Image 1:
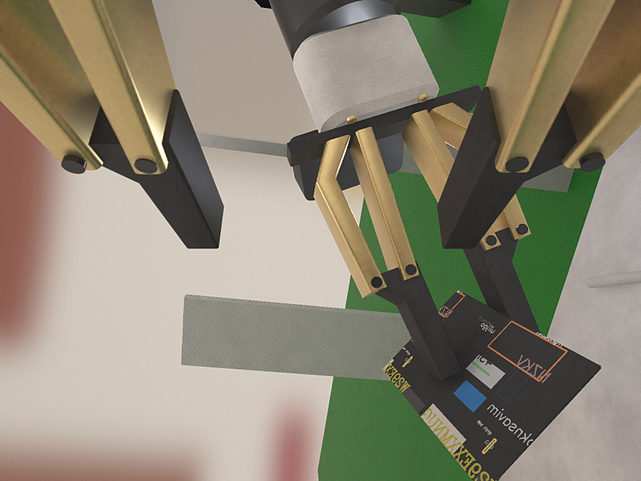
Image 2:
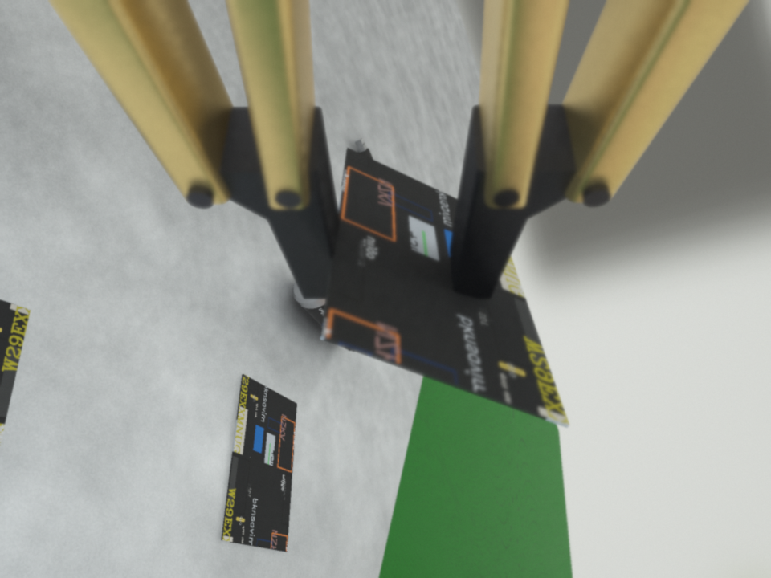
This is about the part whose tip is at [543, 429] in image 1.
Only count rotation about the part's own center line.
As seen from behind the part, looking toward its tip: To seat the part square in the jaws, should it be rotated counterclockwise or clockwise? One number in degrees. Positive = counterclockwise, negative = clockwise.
27.4
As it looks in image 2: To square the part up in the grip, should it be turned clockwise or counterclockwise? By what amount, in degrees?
Counterclockwise, 27.4 degrees
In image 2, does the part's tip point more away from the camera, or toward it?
Away
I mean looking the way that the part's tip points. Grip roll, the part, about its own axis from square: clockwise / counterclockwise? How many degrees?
Clockwise, 27.4 degrees
